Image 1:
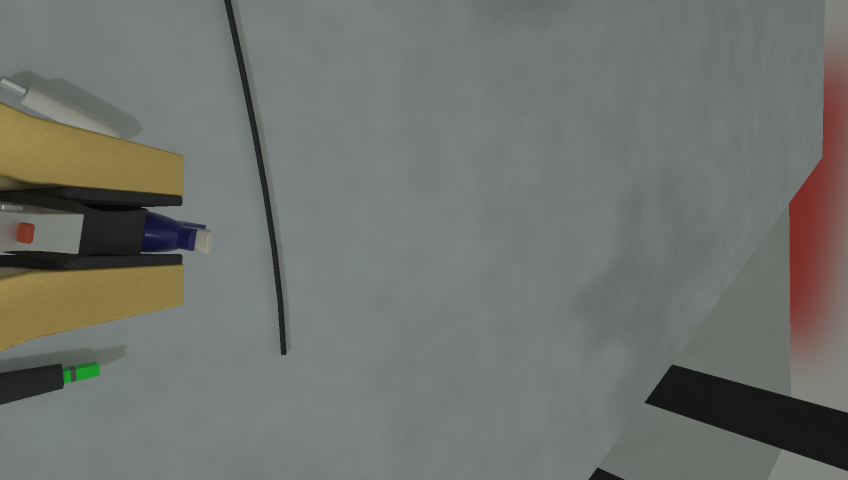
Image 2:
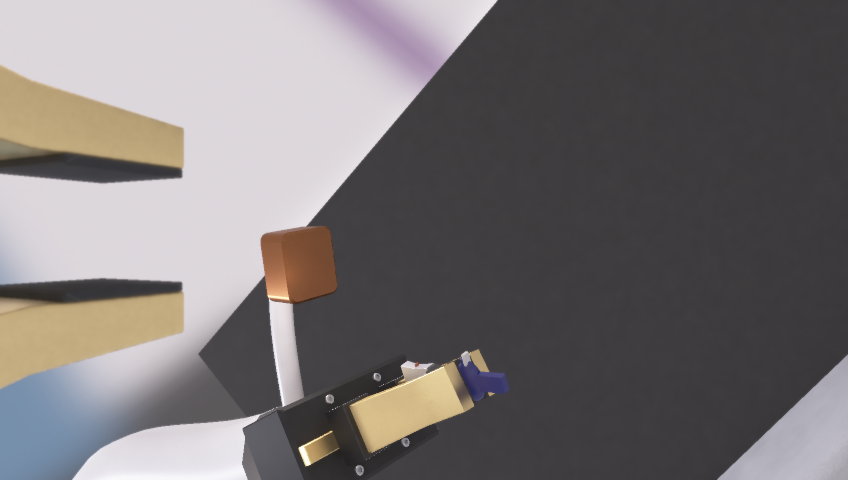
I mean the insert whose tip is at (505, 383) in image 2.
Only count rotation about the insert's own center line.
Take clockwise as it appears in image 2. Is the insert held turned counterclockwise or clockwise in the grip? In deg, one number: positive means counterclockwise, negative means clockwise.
9
